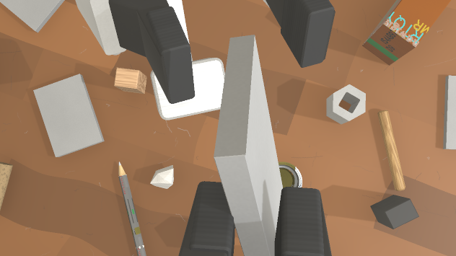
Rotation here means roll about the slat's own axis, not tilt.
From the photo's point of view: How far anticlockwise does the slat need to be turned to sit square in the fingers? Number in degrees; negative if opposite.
-12
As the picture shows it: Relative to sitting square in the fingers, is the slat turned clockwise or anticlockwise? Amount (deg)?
12 degrees anticlockwise
